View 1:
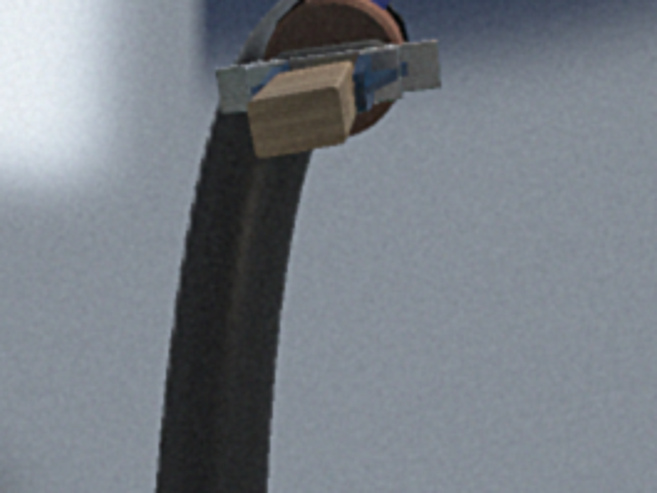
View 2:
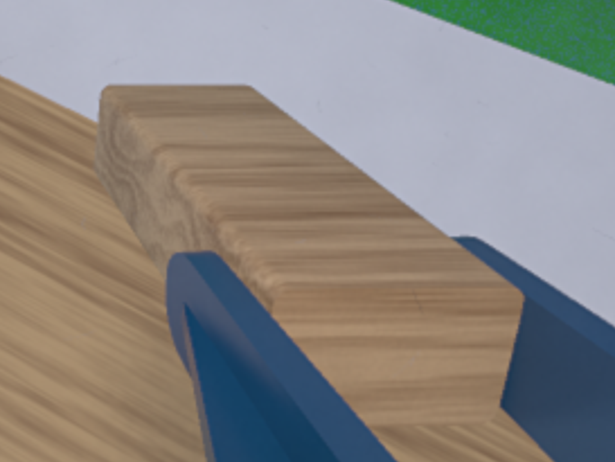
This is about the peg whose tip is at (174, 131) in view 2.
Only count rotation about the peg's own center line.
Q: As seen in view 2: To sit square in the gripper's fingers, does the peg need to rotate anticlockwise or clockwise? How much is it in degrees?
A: anticlockwise, 3°
